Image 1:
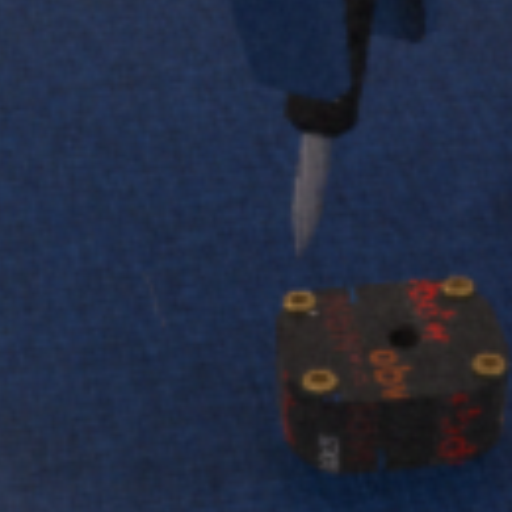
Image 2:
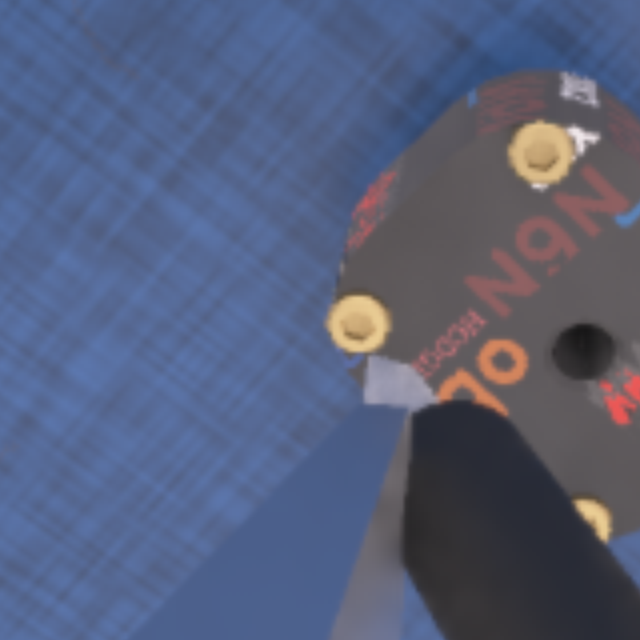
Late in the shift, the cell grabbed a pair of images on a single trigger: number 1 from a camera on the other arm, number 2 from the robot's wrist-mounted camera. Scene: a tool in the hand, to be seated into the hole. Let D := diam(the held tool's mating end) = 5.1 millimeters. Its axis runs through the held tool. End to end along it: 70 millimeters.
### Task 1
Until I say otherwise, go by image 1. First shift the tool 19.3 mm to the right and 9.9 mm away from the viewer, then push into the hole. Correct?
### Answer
Not yet. Tilt the tool's tail end 8° to the left and 16° toward the viewer, pivoting on its tip. Then make that move, and slide it straight in.
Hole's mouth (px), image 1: (404, 335)
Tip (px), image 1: (299, 257)
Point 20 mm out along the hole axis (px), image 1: (409, 246)
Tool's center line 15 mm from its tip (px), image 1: (312, 173)
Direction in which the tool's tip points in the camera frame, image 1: [-0.13, 0.89, 0.44]
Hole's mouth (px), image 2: (584, 356)
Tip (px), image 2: (372, 358)
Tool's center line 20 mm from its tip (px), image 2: (433, 452)
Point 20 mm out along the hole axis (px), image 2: (590, 449)
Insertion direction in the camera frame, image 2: [0.00, -0.40, 0.92]
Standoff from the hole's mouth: 23.8 mm
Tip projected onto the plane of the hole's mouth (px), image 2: (389, 256)
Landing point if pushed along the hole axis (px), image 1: (300, 365)
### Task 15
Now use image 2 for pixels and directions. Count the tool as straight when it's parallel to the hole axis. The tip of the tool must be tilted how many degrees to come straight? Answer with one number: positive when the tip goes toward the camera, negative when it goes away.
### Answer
+3°
